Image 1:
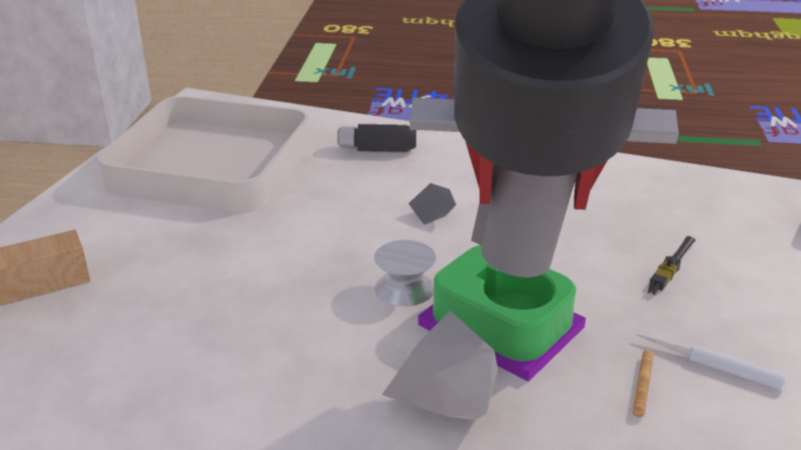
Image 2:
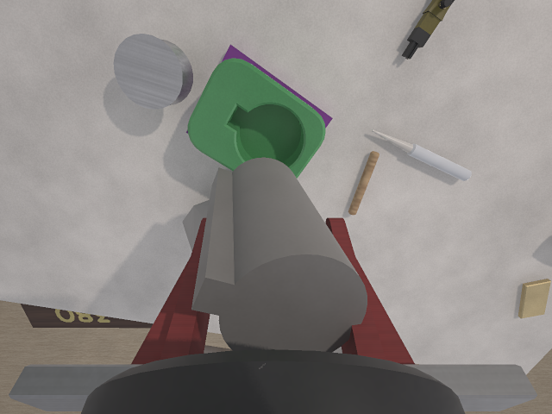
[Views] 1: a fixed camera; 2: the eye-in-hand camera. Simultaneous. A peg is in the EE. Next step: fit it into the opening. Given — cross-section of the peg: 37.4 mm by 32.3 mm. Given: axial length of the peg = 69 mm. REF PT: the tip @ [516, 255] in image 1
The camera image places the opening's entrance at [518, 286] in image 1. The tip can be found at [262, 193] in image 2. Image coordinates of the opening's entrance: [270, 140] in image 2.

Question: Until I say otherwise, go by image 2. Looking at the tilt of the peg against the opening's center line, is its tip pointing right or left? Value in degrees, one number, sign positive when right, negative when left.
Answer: -8

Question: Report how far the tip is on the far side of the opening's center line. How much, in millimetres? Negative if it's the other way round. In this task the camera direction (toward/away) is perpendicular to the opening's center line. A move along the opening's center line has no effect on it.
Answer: 17.0

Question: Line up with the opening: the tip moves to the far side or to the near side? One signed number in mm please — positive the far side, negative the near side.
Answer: -17.0

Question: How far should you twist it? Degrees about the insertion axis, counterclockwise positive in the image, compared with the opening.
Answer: -8

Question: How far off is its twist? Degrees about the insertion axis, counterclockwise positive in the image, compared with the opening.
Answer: +8

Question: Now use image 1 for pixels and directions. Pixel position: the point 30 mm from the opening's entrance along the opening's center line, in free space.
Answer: [523, 234]

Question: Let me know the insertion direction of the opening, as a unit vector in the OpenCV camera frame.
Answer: [0.00, 0.84, 0.54]

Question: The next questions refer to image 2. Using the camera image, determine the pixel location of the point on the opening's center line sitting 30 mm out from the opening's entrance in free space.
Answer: [269, 156]

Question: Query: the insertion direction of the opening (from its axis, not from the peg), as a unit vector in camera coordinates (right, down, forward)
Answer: [0.00, -0.44, 0.90]

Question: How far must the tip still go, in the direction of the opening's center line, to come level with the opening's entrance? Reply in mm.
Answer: 29.6 mm

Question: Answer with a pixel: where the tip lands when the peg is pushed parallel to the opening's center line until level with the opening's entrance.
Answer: [264, 172]

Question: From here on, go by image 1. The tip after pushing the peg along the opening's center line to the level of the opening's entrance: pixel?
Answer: [511, 307]

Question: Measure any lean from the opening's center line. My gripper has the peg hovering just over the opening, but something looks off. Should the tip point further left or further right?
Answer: Further right.

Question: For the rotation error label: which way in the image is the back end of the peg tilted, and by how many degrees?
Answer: Right, 8°
